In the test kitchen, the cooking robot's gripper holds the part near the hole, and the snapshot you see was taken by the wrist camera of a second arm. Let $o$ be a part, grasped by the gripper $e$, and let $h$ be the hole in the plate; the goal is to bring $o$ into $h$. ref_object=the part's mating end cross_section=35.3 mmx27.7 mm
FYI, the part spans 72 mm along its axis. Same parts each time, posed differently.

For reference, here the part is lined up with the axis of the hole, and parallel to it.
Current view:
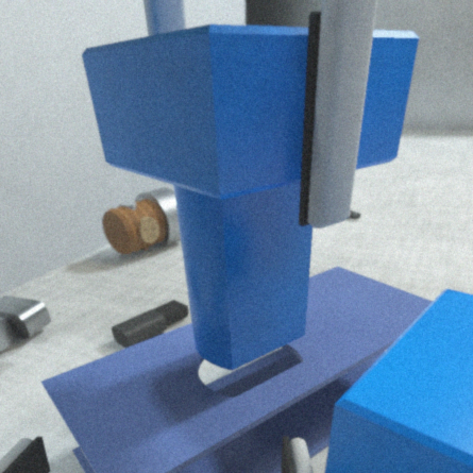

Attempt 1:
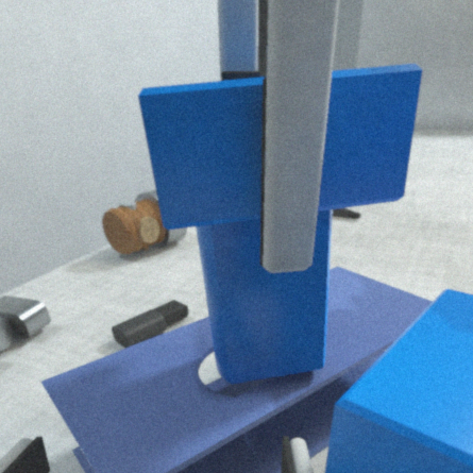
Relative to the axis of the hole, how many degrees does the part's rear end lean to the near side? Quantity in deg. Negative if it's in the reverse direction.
-3
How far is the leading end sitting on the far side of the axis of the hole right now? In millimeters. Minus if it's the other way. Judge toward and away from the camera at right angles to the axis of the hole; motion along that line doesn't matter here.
-1.6
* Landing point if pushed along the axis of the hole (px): (270, 367)

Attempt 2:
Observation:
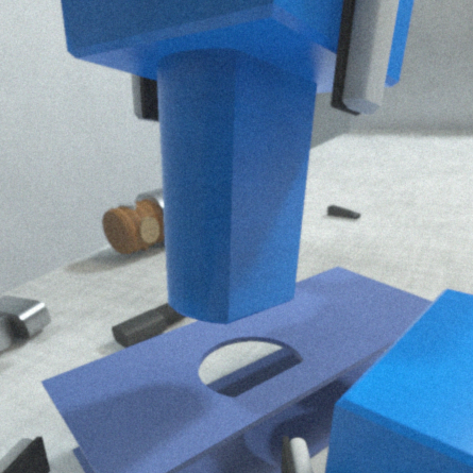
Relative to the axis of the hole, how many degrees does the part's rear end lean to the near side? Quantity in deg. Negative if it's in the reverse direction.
-10
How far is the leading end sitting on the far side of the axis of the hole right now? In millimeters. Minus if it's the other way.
-9.8
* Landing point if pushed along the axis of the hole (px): (238, 383)

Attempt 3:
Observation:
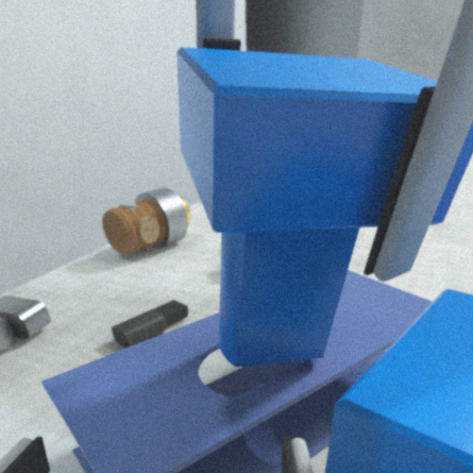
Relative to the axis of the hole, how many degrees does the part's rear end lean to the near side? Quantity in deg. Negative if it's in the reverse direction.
7
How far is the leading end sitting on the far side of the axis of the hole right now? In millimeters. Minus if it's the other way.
4.1
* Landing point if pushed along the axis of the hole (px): (271, 357)

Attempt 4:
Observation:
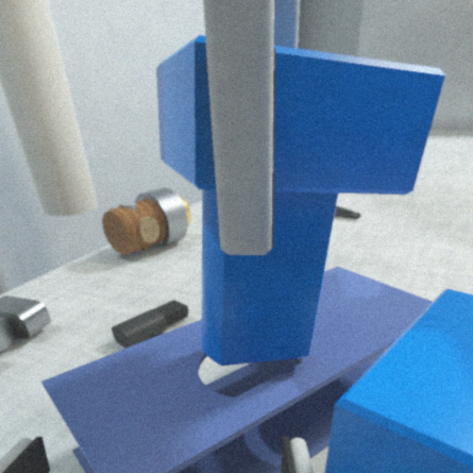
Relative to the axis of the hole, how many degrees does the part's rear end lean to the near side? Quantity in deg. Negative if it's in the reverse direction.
-4
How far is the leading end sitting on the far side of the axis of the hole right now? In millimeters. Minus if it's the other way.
1.6
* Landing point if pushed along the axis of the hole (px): (255, 361)

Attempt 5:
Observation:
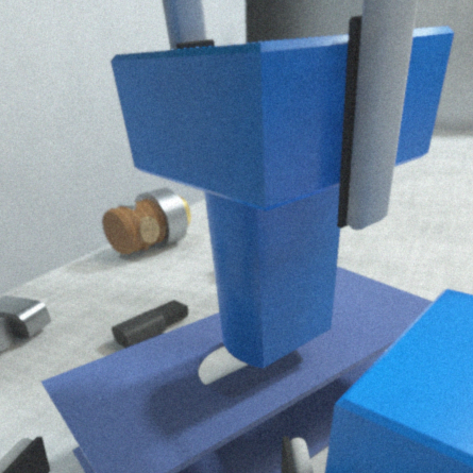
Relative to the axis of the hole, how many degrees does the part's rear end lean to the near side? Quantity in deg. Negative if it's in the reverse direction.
3
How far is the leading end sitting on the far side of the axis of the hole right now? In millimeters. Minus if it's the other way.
2.8
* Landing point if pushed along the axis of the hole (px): (276, 359)

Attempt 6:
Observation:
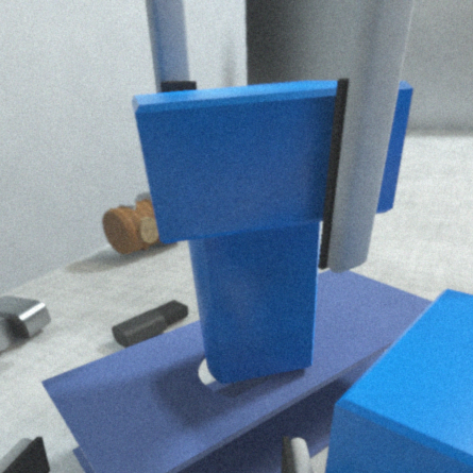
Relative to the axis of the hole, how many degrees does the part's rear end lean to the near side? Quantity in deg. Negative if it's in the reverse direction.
1
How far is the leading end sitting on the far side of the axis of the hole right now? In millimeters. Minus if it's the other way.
0.8
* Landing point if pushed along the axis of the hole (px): (259, 362)

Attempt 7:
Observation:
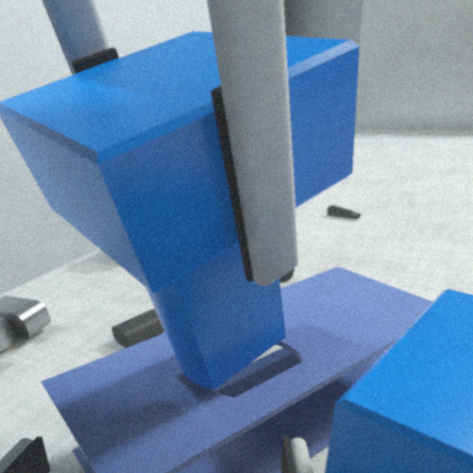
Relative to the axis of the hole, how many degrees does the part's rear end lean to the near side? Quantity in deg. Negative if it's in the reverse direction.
12
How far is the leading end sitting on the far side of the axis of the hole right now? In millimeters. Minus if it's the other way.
0.0
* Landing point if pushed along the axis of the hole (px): (233, 365)
